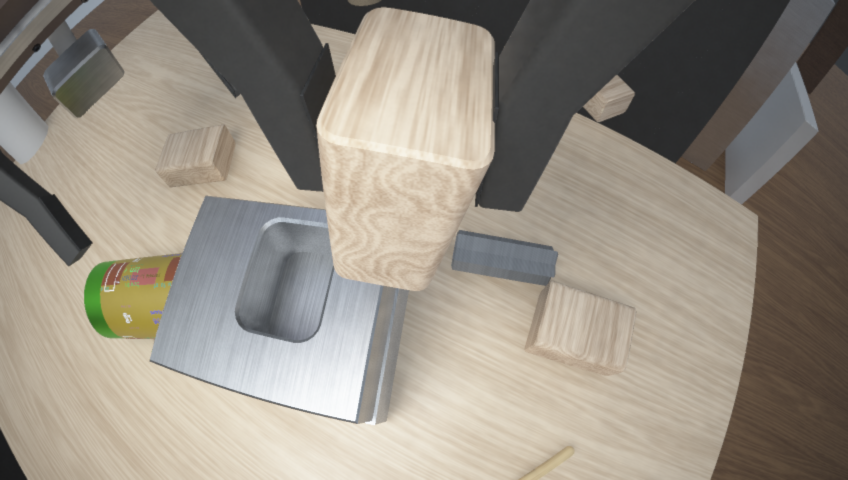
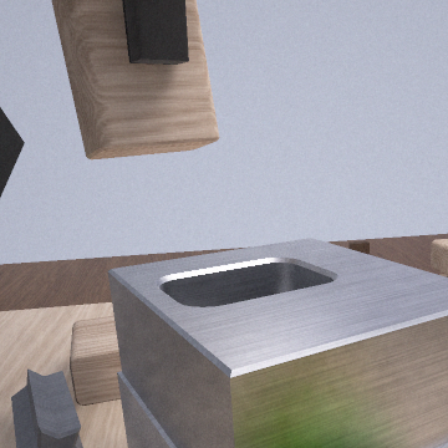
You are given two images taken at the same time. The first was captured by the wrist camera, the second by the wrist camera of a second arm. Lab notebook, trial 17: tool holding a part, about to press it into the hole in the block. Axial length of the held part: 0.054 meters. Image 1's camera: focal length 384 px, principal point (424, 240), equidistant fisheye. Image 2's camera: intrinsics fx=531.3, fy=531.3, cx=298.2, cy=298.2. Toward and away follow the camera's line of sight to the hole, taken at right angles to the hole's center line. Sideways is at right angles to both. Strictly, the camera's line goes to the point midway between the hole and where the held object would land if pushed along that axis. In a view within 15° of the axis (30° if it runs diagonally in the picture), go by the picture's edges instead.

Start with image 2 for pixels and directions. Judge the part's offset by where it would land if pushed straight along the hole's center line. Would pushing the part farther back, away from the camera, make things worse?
Yes

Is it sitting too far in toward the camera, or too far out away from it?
Too far out away from it

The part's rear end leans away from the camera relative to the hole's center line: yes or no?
Yes

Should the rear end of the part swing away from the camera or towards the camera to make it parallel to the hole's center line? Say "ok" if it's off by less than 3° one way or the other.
Towards

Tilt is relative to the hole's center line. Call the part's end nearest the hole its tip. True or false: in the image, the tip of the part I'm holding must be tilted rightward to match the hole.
False

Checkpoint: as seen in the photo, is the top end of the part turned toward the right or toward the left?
left

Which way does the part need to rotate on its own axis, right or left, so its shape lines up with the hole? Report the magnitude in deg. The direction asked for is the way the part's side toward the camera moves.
1° left
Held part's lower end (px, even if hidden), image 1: (391, 222)
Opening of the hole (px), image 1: (286, 276)
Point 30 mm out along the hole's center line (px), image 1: (255, 242)
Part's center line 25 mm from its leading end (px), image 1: (401, 169)
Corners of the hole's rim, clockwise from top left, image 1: (266, 218), (341, 228), (313, 343), (233, 324)
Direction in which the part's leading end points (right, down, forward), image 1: [-0.16, 0.44, 0.89]
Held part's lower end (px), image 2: (153, 150)
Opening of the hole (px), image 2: (246, 278)
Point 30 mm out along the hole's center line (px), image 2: (240, 172)
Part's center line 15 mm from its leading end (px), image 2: (144, 101)
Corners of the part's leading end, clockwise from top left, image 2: (87, 160), (105, 149), (220, 139), (192, 150)
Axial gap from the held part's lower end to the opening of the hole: 35 mm
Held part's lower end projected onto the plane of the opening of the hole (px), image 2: (165, 256)
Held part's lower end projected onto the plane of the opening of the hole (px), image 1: (399, 267)
